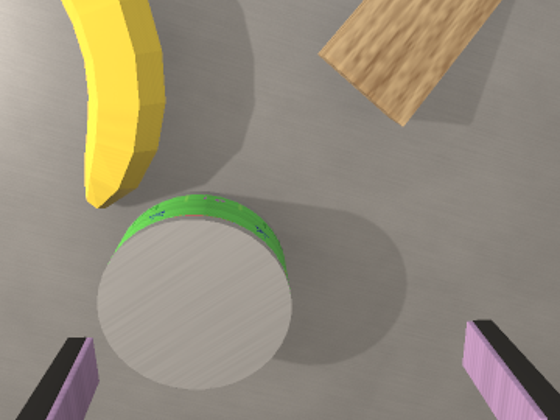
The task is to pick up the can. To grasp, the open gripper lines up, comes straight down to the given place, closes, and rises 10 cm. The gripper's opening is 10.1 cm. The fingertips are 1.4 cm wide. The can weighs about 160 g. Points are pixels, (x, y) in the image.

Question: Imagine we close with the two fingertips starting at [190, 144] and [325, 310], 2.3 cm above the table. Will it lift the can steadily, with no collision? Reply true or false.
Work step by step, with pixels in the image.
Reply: Way in: clear.
The fingers overlap it by 1.2 cm from their tips.
They only catch its edge, so the first finger pushes it aside.
Answer: false
